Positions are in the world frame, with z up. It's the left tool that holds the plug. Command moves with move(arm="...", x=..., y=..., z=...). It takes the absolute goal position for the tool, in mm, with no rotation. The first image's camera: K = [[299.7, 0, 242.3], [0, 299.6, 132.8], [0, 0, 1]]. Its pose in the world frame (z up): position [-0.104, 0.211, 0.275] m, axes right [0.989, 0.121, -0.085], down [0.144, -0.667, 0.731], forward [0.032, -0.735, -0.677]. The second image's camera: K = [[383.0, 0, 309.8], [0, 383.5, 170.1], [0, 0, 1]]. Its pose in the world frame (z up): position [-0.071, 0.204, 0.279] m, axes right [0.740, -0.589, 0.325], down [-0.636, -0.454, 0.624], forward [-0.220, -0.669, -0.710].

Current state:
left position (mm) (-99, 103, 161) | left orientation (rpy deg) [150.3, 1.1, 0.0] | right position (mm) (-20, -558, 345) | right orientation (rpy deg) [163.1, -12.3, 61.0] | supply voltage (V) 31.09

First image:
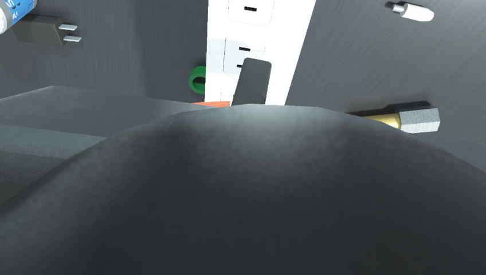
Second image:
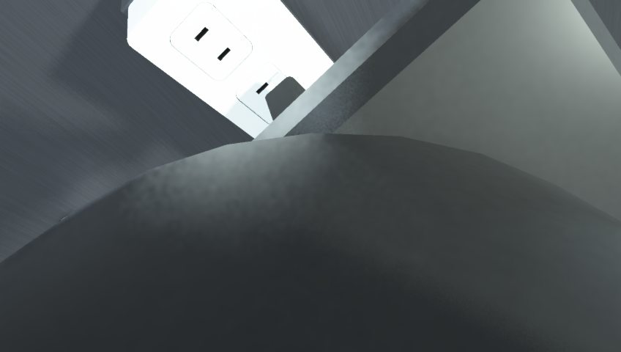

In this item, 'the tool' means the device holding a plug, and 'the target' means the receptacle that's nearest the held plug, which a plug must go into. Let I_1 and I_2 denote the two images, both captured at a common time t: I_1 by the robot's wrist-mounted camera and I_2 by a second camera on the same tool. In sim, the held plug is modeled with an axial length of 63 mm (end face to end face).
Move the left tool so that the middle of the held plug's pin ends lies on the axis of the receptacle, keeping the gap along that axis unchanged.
move(arm="left", x=-109, y=103, z=161)
